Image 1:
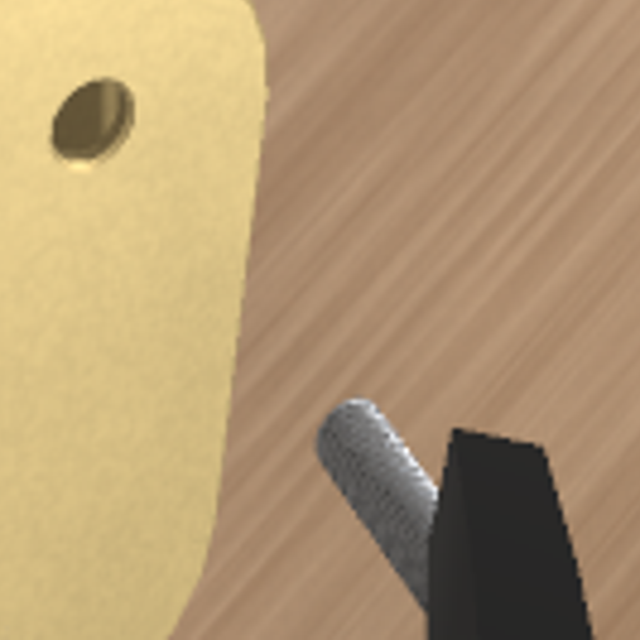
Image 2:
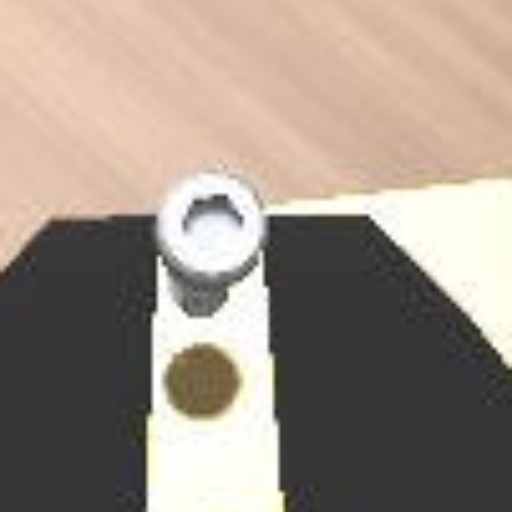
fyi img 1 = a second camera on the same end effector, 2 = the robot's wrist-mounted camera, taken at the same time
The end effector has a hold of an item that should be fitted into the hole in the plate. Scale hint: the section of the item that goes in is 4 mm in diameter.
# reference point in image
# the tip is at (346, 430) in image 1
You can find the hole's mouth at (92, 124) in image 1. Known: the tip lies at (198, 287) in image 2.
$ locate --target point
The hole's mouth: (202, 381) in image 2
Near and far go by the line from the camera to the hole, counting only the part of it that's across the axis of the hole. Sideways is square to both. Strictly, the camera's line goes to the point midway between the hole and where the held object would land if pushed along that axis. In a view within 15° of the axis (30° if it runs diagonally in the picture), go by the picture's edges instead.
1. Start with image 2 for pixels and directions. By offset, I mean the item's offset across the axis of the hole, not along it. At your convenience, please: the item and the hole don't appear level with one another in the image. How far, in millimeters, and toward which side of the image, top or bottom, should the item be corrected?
Toward the top, 1 mm
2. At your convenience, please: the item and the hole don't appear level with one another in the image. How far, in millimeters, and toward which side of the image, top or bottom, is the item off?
Toward the bottom, 1 mm
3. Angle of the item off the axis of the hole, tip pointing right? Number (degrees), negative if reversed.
-2.9
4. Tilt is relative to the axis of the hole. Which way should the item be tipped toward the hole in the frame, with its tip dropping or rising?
dropping
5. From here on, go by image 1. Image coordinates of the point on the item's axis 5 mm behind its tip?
(390, 493)
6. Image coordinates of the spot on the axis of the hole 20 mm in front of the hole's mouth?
(241, 295)
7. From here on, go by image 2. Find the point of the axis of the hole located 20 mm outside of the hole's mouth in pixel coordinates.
(200, 322)
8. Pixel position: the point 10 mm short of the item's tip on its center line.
(205, 255)
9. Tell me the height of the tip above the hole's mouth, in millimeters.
33
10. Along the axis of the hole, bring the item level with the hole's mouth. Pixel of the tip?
(202, 392)
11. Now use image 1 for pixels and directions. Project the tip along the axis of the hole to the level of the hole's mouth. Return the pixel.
(81, 125)
